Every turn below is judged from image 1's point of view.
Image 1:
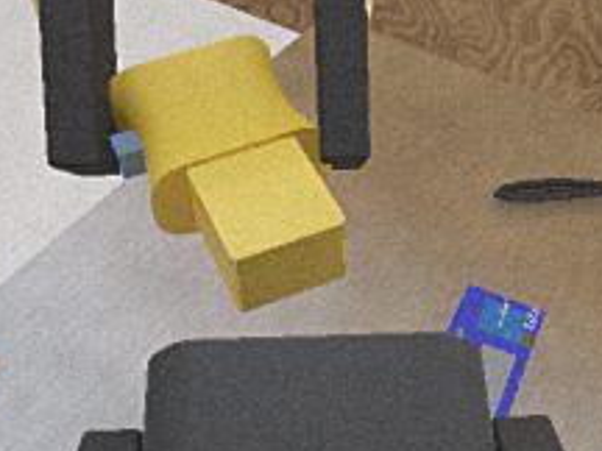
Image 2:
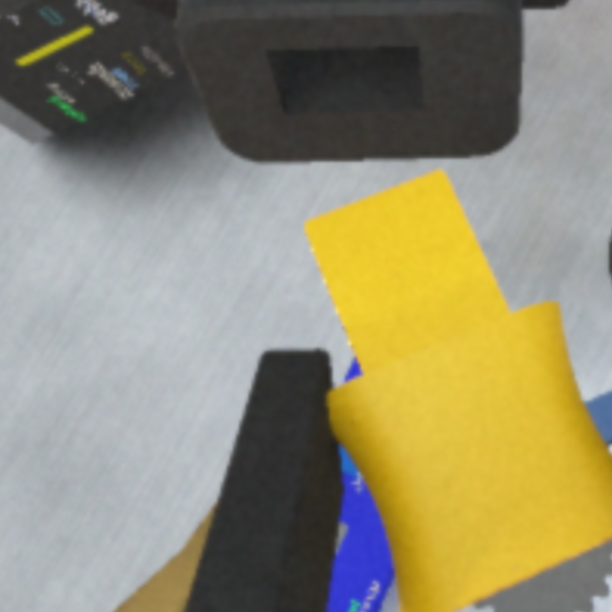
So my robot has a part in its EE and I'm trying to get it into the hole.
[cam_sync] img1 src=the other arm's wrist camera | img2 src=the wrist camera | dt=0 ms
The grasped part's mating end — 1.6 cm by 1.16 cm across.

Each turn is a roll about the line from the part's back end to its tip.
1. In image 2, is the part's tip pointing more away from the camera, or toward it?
away
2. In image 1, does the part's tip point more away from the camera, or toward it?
toward
